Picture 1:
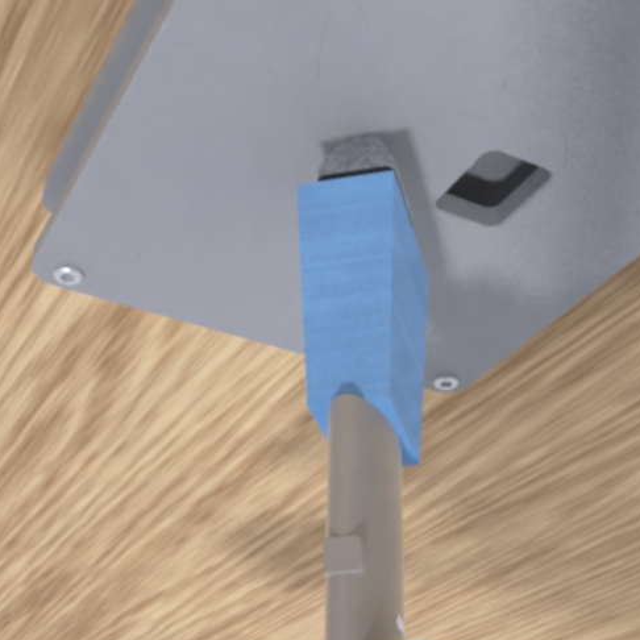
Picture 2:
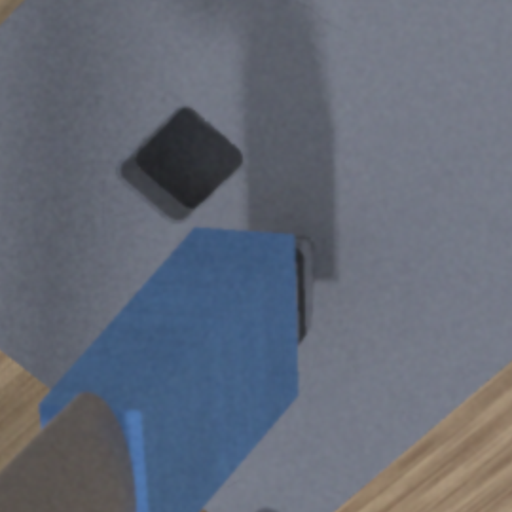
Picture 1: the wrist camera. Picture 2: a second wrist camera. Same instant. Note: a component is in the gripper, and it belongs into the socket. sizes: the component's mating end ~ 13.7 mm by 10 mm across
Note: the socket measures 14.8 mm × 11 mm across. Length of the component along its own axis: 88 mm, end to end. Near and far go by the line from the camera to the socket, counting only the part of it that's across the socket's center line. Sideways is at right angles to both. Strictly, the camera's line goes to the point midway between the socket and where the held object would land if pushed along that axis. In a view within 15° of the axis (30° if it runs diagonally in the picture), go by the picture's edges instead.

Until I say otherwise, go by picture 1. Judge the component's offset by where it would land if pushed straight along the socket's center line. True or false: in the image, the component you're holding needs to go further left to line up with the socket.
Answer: False

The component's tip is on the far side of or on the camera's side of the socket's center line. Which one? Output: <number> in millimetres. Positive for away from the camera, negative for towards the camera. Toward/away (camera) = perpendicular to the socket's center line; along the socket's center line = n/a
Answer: -10.0

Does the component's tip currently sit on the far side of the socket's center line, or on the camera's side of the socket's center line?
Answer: camera's side

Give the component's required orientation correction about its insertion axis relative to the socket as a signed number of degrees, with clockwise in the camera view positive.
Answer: 42°

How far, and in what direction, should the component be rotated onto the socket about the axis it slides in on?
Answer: 42 degrees clockwise

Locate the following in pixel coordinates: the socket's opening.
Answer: [492, 192]

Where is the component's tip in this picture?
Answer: [366, 151]

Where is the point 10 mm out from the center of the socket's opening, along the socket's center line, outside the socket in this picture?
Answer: [495, 251]

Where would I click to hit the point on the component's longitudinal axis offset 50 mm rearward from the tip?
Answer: [366, 496]

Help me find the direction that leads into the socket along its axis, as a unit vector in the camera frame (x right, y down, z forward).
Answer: [0.01, -0.88, 0.48]

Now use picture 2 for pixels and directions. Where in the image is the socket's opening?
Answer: [180, 165]

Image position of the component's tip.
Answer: [295, 258]

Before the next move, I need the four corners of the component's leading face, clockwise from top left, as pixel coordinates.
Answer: [275, 234], [313, 237], [314, 282], [277, 279]

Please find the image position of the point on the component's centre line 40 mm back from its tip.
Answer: [112, 469]

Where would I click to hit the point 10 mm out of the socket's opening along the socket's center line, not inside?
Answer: [134, 199]

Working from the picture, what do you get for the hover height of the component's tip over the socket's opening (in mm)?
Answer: 0.2 mm

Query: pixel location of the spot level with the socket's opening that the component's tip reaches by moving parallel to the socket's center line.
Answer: [295, 258]

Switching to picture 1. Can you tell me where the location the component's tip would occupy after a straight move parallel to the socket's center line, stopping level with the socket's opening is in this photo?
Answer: [366, 151]
